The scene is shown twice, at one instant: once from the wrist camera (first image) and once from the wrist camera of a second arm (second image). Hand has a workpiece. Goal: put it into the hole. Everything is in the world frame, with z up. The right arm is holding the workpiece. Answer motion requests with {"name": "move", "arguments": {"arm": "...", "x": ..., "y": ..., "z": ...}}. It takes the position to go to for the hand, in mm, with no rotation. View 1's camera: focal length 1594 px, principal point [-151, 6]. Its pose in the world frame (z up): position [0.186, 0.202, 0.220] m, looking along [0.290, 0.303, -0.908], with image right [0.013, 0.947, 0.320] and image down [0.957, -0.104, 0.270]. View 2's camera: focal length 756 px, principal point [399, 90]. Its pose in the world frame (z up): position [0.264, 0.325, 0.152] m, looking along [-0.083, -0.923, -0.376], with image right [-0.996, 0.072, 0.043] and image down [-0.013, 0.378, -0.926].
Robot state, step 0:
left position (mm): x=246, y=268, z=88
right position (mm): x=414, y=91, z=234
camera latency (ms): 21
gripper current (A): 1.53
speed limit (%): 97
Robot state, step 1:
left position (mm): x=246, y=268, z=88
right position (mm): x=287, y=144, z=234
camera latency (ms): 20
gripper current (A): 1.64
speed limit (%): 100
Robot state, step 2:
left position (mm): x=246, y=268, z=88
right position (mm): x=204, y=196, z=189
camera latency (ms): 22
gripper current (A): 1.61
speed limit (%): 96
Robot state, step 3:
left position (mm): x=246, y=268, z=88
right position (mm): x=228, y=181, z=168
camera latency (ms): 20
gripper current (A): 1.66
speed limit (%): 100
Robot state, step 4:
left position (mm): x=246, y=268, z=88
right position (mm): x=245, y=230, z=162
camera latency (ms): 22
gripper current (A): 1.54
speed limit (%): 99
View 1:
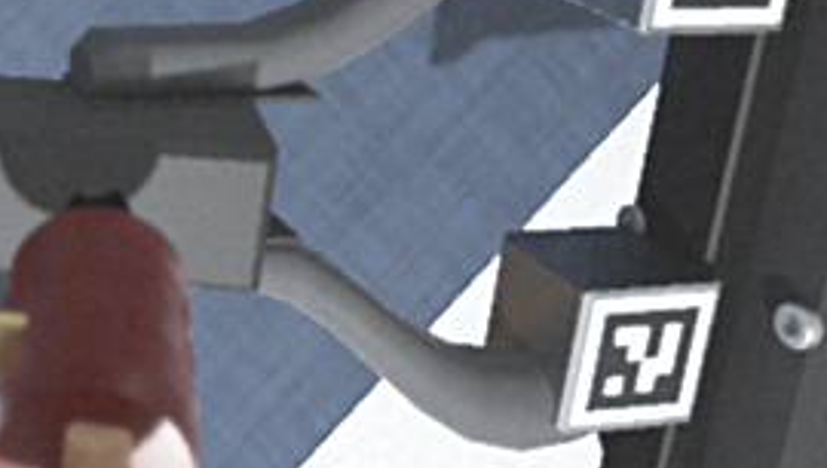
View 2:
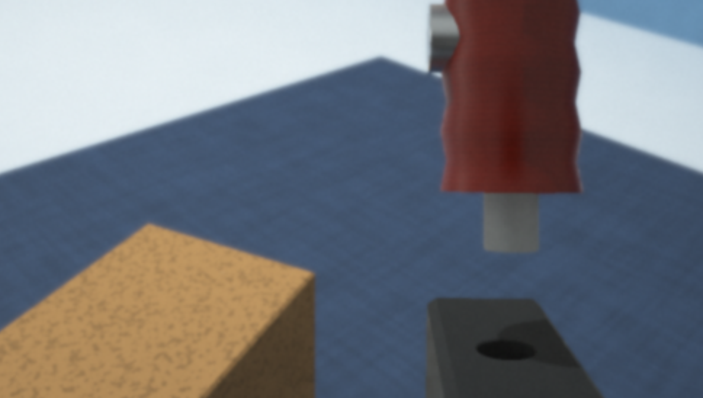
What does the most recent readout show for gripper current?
1.54 A

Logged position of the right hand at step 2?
x=204, y=196, z=189

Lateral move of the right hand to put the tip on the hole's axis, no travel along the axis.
{"name": "move", "arguments": {"arm": "right", "x": 246, "y": 231, "z": 162}}
